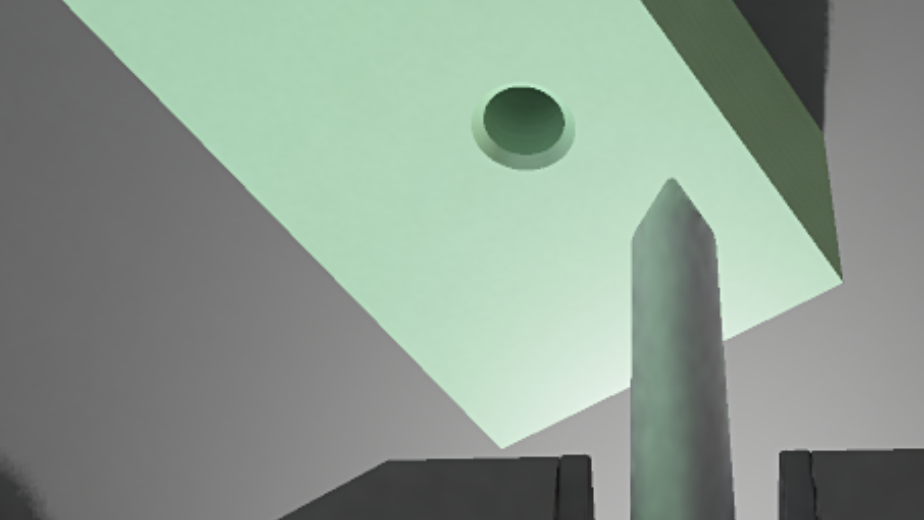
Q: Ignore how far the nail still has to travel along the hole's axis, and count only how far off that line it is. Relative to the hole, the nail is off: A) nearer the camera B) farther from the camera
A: A

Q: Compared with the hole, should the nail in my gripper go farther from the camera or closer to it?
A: It should go farther from the camera.

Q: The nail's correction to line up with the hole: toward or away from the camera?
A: Away

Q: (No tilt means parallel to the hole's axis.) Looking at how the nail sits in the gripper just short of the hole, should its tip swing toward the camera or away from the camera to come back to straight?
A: Its tip should swing 5° toward the camera.

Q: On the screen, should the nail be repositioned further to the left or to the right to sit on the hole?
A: It should be repositioned further to the left.

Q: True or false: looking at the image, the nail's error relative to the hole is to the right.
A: True
